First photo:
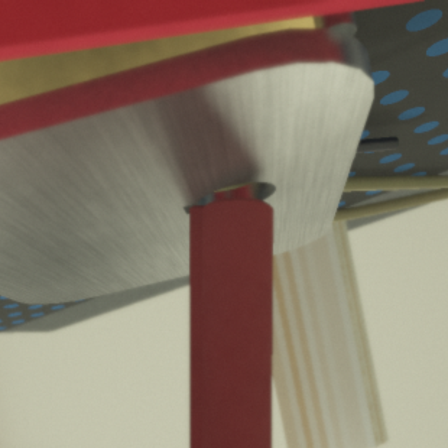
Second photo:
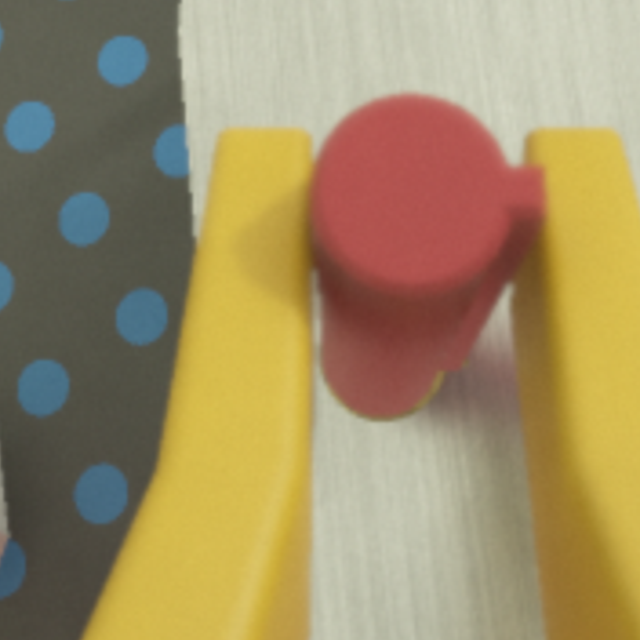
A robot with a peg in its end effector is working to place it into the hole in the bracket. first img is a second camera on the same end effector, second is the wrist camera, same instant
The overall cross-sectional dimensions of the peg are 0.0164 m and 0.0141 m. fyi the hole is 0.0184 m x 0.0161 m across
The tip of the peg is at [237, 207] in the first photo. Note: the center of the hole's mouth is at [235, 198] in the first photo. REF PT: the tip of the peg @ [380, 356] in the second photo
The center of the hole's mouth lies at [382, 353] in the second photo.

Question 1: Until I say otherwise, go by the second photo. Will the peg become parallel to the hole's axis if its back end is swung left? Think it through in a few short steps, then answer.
Leading end at [380, 356]
50 mm back along its center line: [392, 291]
If it were straight, that would be at [284, 305]
The difference has a component of 105.8 px right
At about 10.47 px/mm, that's 105.8 / 10.47 = 10.1 mm
Its back end leans asin(10.1 / 50) = 12° that way, so its leading end points left
Final answer: Yes
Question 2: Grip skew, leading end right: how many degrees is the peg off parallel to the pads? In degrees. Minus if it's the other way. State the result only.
0
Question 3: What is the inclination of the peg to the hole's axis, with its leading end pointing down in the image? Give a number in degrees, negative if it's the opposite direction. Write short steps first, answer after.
Leading end at [380, 356]
50 mm back along its center line: [392, 291]
If it were straight, that would be at [284, 305]
The difference has a component of 12.7 px up in the image
At about 10.94 px/mm, that's 12.7 / 10.94 = 1.2 mm
Its back end leans asin(1.2 / 50) = 1° that way, so its leading end points down in the image
Final answer: 1
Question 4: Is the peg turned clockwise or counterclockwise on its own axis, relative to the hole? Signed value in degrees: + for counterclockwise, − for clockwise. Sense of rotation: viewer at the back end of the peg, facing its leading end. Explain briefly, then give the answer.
Across its leading end, its midline runs from [318, 356] to [441, 356]
Matched to the hole, that would run from [318, 363] to [441, 349]
So it's rolled about 7° clockwise
Final answer: -7
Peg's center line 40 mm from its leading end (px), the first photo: [236, 412]
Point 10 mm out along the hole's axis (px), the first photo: [245, 248]
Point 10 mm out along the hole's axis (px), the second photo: [367, 344]
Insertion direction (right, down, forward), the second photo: [0.20, 0.36, 0.91]
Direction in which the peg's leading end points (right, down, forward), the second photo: [0.00, 0.39, 0.92]
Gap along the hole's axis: 1.9 mm
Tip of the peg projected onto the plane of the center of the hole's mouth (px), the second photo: [383, 358]
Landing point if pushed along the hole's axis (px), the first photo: [235, 197]
